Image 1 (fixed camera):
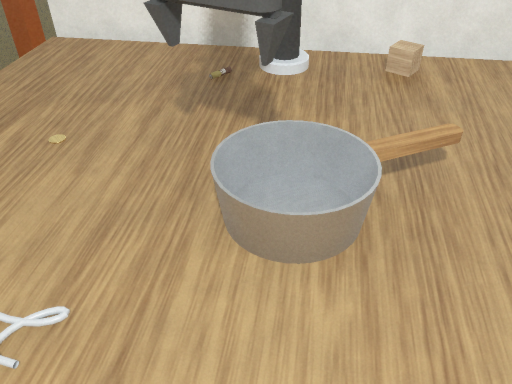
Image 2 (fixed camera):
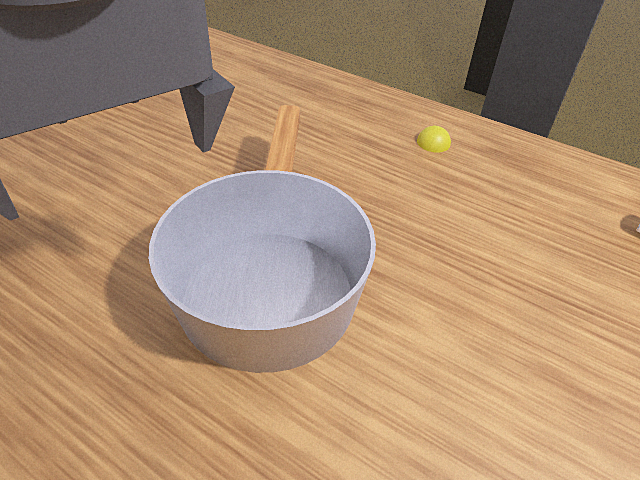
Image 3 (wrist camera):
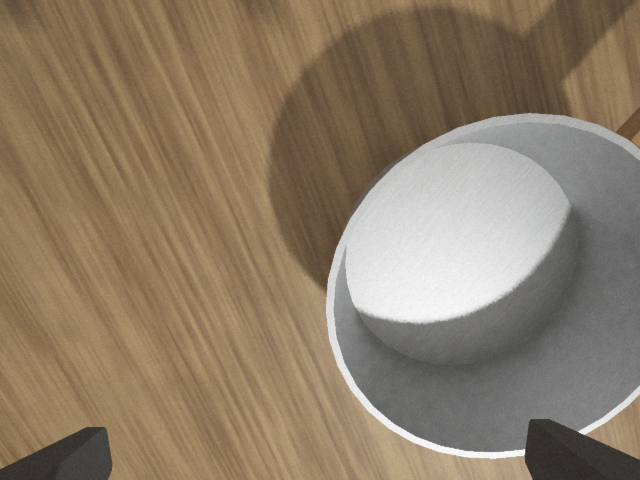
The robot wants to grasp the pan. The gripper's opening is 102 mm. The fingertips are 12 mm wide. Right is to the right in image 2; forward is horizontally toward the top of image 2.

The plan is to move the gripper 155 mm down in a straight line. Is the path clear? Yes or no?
No
